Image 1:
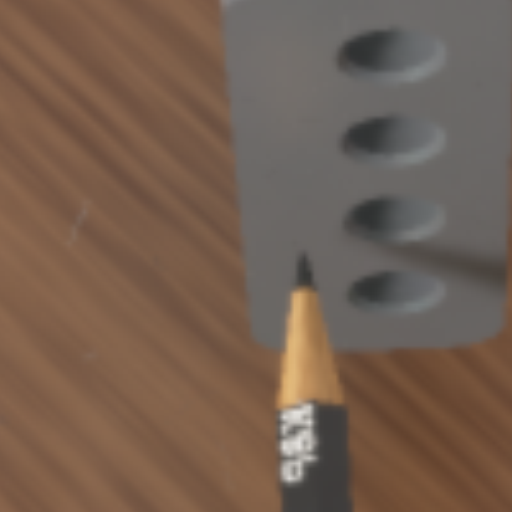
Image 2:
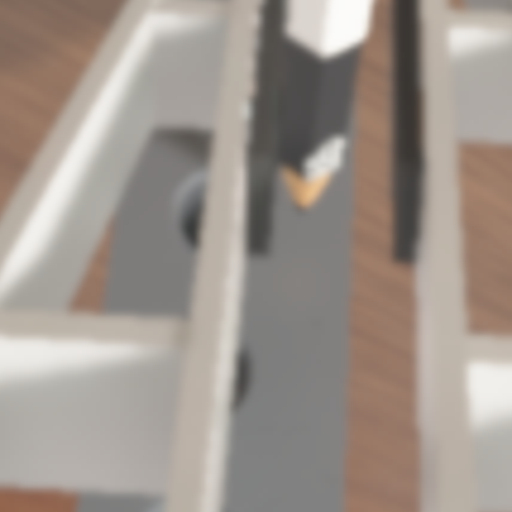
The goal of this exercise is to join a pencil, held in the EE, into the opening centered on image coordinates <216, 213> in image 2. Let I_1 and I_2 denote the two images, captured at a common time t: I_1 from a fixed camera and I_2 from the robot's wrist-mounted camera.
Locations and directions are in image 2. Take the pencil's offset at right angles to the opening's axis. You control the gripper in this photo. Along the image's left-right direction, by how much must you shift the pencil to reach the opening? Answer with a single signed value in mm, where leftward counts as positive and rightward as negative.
+10.2 mm

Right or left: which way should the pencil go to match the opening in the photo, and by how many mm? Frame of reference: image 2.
Left, 10.2 mm
